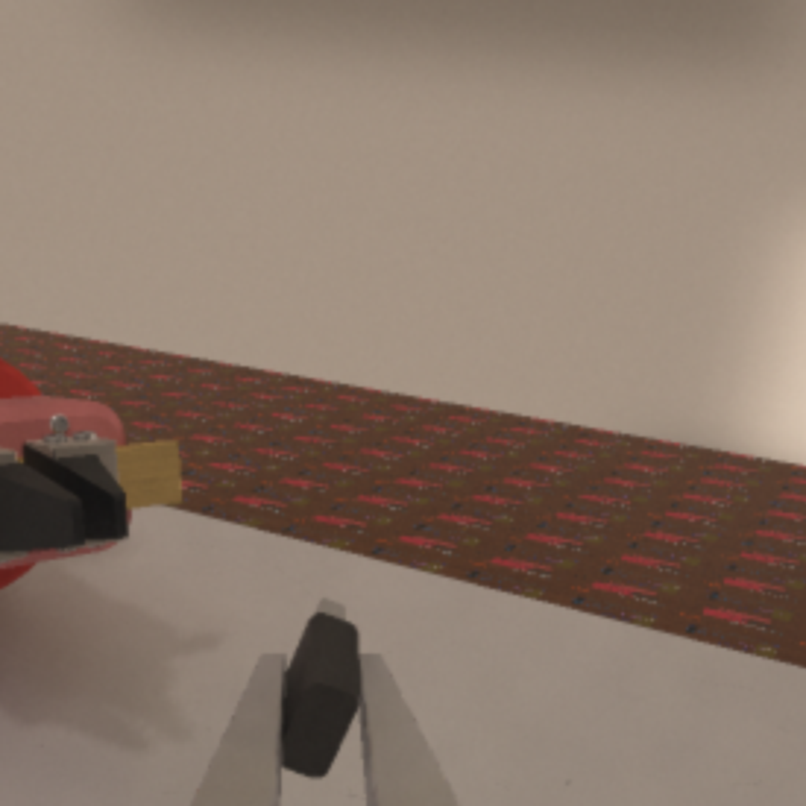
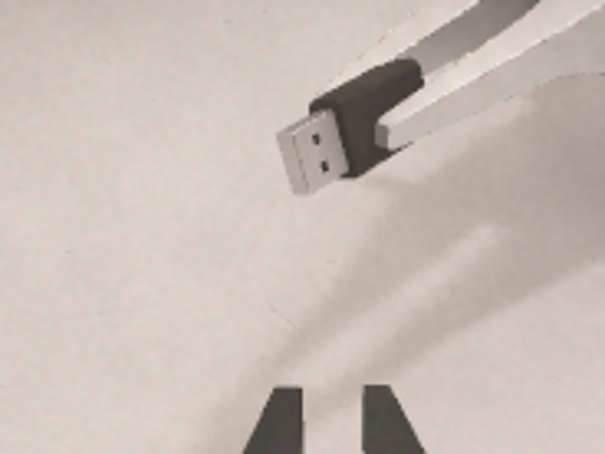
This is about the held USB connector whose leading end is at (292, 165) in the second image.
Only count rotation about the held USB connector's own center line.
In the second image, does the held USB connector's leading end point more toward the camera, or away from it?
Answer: Toward
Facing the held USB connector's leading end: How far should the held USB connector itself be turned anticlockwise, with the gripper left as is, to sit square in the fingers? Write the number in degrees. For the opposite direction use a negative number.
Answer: -22
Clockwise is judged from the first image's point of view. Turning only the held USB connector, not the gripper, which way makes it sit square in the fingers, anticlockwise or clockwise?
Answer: Anticlockwise
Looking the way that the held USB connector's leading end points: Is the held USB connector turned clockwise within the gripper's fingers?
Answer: Yes
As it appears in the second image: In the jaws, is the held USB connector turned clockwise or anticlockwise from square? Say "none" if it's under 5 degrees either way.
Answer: Anticlockwise
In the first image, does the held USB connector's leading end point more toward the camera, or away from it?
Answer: Away
